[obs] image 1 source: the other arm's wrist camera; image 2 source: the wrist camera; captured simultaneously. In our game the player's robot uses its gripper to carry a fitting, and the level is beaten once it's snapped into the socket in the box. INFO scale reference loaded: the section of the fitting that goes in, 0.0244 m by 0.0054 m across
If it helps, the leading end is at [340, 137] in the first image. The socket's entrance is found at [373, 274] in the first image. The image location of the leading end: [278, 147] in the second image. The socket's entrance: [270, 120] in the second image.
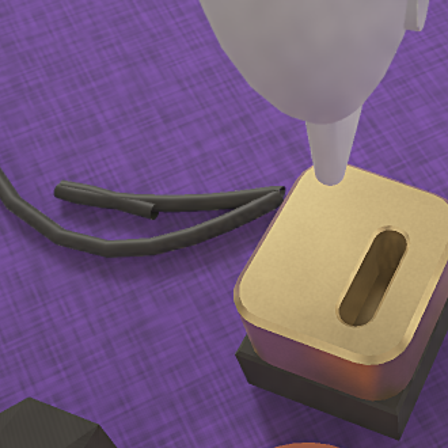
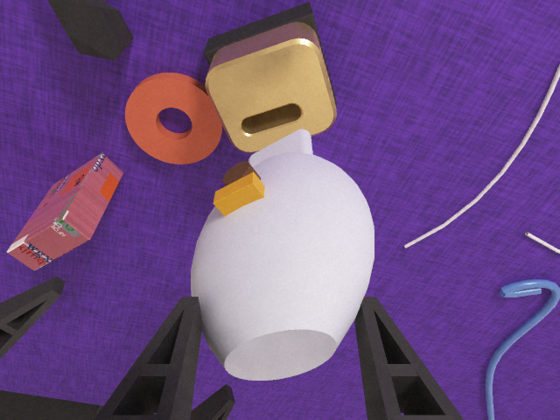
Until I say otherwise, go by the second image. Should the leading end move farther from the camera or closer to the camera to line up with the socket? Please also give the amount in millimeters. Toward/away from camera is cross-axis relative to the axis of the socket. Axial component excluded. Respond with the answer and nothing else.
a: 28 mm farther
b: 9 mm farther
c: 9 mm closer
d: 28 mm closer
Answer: b
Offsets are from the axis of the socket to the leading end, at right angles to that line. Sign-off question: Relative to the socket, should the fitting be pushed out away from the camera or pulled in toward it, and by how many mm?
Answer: Out away from the camera, 9 mm
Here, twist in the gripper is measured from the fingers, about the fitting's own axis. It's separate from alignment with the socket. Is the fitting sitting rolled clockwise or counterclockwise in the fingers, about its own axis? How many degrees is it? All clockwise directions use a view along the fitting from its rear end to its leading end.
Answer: counterclockwise, 31°
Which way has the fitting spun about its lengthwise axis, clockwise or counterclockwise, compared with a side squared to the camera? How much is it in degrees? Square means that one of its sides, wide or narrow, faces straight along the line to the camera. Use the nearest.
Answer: counterclockwise, 31°
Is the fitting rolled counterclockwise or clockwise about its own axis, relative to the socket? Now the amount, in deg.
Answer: counterclockwise, 13°
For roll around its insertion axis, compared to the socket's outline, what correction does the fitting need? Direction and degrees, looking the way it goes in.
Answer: Clockwise 13°
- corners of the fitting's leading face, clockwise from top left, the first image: [339, 91], [365, 95], [341, 186], [314, 182]
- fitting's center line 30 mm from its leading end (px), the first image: [324, 16]
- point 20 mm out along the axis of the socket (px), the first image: [368, 226]
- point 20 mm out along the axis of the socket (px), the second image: [270, 144]
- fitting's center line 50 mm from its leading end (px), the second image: [278, 249]
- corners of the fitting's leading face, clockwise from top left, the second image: [247, 156], [303, 126], [311, 138], [255, 167]
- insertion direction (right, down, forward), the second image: [0.00, -0.64, 0.77]
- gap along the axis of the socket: 38 mm
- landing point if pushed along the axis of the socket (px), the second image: [278, 100]
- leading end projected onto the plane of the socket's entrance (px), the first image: [354, 243]
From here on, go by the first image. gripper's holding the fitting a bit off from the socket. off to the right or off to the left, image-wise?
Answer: to the left
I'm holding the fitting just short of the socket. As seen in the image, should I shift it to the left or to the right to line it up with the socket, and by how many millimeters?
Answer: To the right, 4 mm
